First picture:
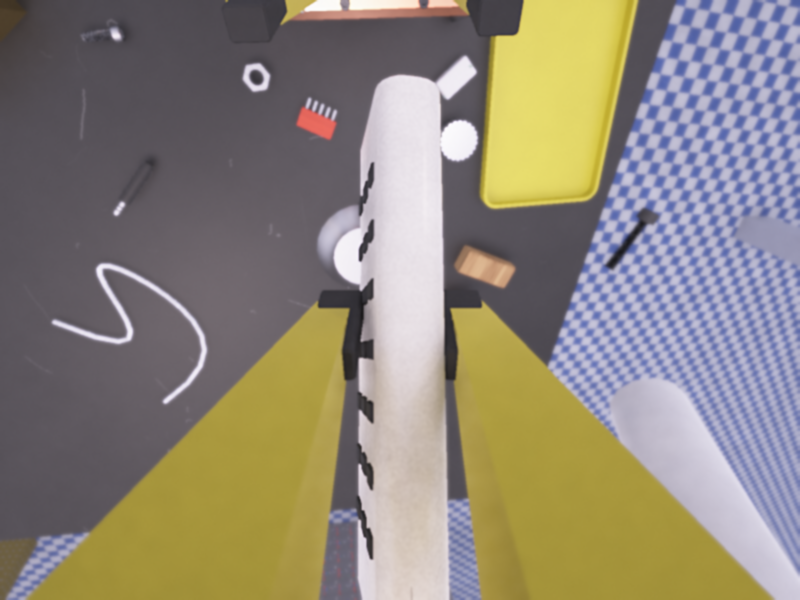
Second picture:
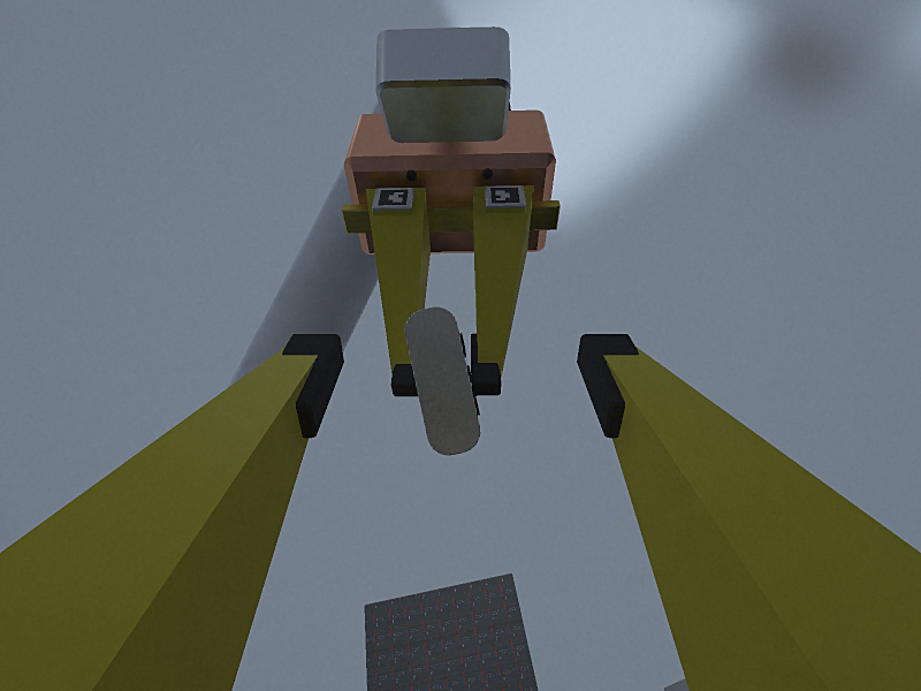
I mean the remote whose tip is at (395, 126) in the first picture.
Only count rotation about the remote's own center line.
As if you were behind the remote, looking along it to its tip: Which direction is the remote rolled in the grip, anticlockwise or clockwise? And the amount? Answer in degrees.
clockwise, 12°

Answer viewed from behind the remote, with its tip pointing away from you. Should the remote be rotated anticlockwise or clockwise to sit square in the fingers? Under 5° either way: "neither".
anticlockwise

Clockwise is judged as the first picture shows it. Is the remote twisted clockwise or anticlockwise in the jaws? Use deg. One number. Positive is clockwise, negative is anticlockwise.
12

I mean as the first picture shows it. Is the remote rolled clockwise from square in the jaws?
yes
